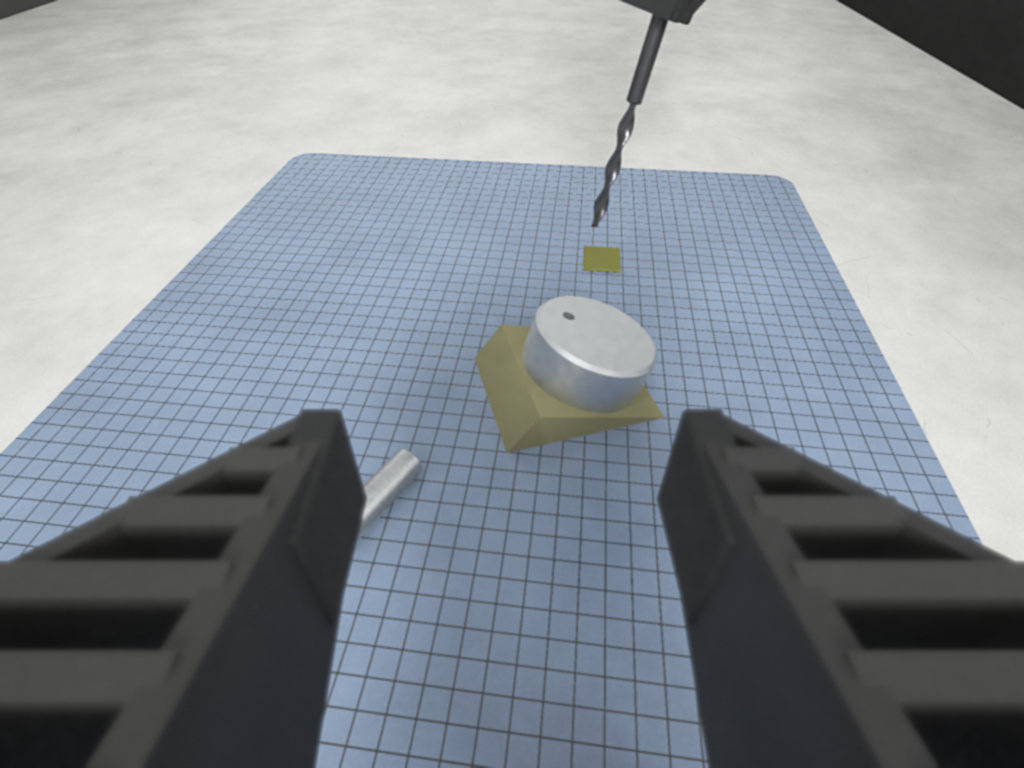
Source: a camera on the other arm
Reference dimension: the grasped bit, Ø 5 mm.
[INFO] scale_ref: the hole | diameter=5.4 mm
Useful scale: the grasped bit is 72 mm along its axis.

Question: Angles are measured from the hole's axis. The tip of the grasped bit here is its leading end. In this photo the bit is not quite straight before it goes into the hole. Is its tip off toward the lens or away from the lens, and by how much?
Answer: Toward the lens, 3°
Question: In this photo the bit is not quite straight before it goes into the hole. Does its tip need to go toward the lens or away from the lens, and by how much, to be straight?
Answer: Away from the lens, 3°
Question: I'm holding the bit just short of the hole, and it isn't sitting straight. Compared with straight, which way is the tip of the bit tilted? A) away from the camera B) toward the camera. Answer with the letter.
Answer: B
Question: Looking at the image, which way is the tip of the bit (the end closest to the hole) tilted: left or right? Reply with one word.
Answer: right
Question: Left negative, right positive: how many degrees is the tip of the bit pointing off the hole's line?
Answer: 5°
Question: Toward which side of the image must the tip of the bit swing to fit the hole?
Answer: Left
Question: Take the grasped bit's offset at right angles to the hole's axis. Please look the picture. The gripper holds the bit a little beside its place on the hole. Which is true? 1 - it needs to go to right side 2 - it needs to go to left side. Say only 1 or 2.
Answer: 1
